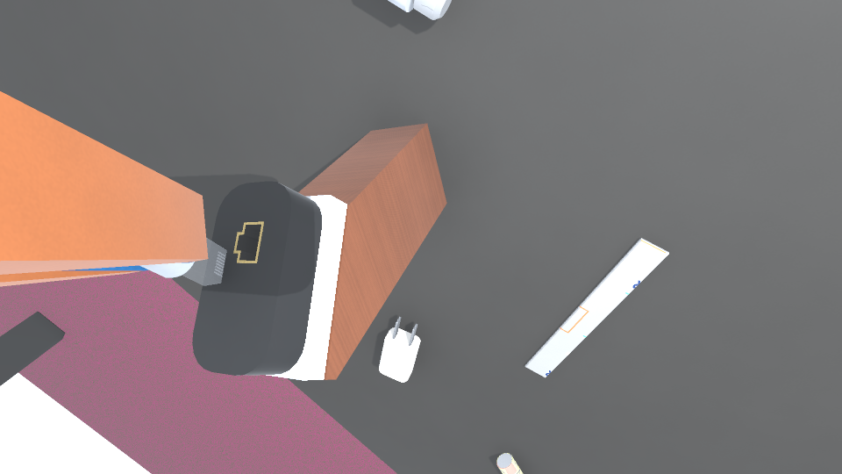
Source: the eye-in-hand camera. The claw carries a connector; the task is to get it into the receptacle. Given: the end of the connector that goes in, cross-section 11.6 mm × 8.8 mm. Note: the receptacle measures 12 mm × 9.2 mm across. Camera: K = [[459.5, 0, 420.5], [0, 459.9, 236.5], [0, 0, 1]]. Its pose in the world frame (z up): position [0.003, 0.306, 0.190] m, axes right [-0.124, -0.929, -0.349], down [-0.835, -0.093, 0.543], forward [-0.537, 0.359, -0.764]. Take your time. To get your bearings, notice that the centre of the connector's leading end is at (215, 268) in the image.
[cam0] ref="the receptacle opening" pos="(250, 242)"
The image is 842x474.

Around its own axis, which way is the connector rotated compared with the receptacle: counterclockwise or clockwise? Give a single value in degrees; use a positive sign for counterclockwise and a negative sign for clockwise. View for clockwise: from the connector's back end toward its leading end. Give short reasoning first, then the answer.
Across its leading end, its midline runs from (212, 284) to (219, 252)
Matched to the receptacle, that would run from (209, 284) to (221, 251)
So it's rolled about 12° counterclockwise
Answer: 12

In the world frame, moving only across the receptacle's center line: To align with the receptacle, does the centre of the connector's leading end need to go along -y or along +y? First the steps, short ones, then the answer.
Move toward the bottom of the picture ≈ -10.9 mm, along [-0.69, 0.10, 0.72]
Move to the far side ≈ -8.4 mm, along [0.00, 0.99, -0.14]
y: -10.9 × 0.1 + -8.4 × 0.99 = -9.4 mm
Answer: -y

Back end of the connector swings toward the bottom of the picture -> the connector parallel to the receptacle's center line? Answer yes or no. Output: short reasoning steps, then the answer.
Leading end at (215, 268)
10 mm back along its center line: (193, 255)
If it were straight, that would be at (189, 262)
The difference has a component of 7.0 px toward the top of the picture
At about 3.32 px/mm, that's 7.0 / 3.32 = 2.1 mm
Its back end leans asin(2.1 / 10) = 12° that way, so its leading end points toward the bottom of the picture
Answer: Yes

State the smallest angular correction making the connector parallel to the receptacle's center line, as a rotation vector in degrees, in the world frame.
[-3, -12, 4]

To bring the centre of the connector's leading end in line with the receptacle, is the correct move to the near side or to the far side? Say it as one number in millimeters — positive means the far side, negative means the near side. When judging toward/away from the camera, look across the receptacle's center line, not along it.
-8.4

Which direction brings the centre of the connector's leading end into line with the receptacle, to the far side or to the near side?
Near side

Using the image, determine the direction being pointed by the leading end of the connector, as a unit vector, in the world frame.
[-0.85, -0.01, -0.52]

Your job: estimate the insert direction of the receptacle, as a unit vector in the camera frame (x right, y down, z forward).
[0.42, 0.25, 0.88]

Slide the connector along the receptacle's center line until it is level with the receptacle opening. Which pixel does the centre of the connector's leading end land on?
(222, 269)

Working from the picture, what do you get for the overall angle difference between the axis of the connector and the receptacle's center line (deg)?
13°
